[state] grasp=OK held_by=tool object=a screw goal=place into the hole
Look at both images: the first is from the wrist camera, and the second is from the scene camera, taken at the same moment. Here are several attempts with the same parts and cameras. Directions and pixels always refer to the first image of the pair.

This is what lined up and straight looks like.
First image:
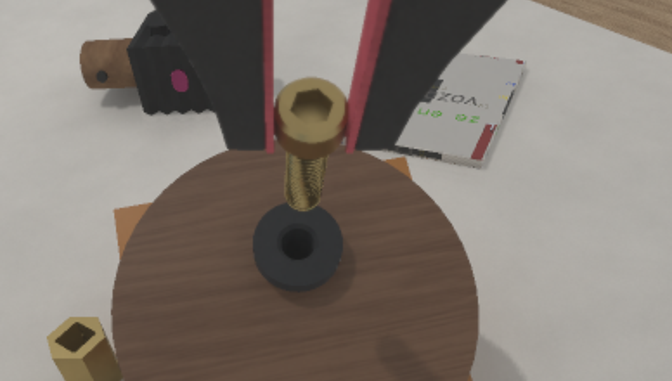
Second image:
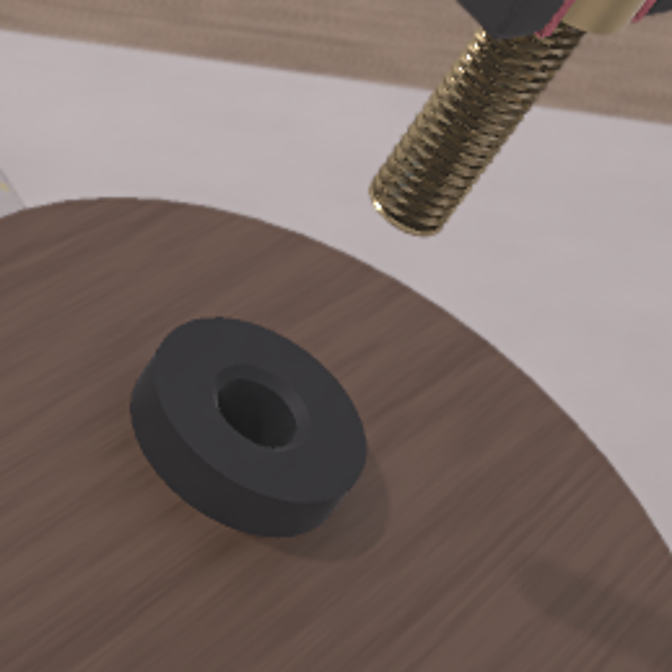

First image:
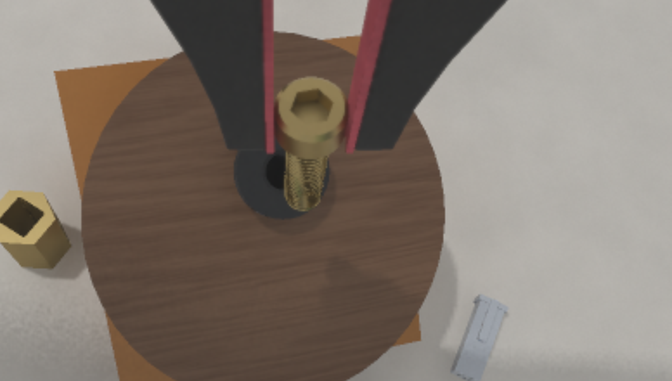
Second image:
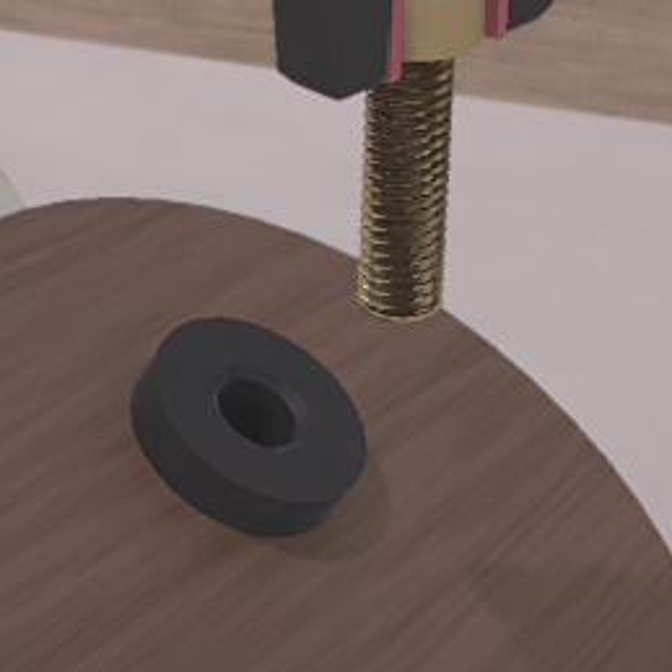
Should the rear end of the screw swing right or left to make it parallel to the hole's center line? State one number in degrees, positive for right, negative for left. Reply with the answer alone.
+10
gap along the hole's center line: 21.2 mm
